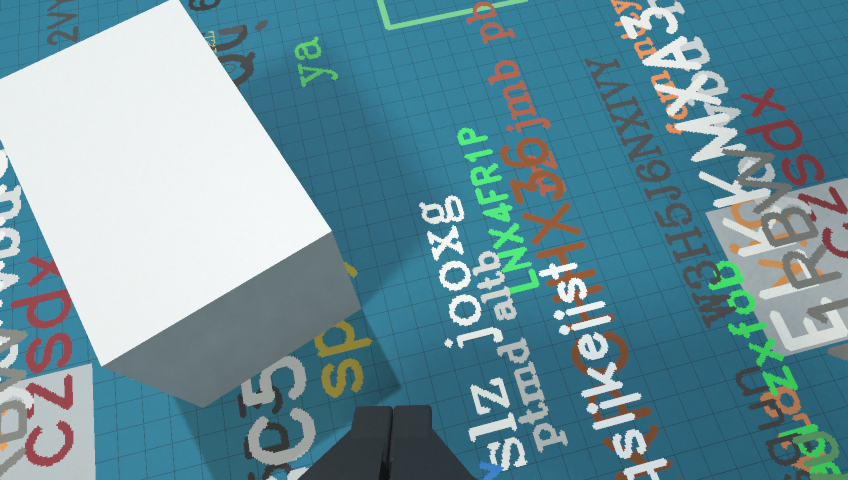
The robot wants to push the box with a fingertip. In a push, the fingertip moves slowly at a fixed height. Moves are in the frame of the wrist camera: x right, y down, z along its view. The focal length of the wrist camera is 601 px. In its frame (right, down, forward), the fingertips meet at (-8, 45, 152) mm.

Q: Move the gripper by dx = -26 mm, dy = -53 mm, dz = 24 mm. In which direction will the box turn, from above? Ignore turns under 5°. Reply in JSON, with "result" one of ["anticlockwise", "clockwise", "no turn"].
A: {"result": "anticlockwise"}

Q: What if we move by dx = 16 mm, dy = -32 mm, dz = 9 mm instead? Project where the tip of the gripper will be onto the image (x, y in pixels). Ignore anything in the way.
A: (454, 290)

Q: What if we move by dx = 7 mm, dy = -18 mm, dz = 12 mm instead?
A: (422, 340)
